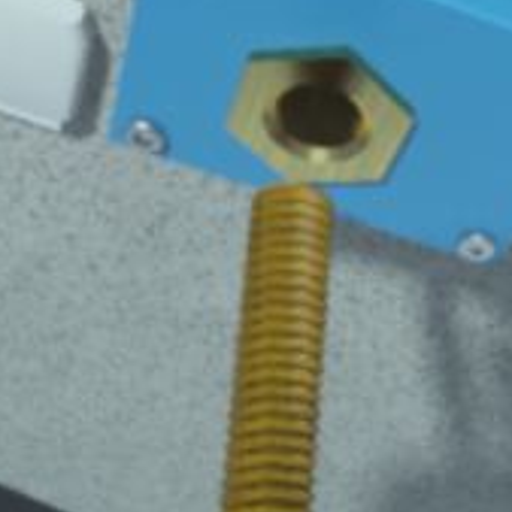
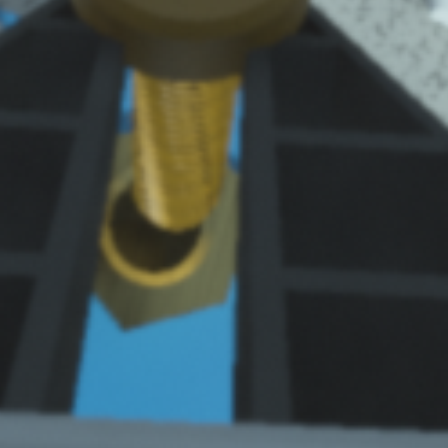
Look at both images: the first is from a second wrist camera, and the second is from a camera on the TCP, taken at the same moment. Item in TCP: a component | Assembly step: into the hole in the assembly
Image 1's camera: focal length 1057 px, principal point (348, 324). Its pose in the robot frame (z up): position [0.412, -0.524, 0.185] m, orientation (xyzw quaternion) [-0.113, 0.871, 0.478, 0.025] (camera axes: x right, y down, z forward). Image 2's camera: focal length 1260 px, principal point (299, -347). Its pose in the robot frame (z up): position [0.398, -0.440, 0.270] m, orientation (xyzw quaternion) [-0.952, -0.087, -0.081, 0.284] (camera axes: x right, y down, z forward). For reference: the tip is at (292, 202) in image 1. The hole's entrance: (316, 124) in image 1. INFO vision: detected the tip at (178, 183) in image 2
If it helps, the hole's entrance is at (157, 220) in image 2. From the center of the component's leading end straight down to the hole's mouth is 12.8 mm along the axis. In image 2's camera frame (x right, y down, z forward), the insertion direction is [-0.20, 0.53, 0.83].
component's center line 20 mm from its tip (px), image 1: (281, 331)
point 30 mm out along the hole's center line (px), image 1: (278, 292)
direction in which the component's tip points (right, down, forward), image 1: [0.05, -0.90, 0.44]
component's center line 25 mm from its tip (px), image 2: (183, 117)
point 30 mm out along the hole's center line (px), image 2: (185, 181)
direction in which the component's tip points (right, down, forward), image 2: [-0.09, 0.63, 0.77]
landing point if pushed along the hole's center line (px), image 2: (167, 199)
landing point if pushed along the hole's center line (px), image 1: (308, 136)
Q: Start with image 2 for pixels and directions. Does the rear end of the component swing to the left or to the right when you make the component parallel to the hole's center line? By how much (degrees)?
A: 6.2° right
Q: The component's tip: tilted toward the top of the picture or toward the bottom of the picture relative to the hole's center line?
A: down
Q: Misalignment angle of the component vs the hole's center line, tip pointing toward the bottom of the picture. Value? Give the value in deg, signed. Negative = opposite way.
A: 7.0
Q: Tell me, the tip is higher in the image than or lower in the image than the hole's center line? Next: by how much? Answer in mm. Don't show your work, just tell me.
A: 3 mm higher
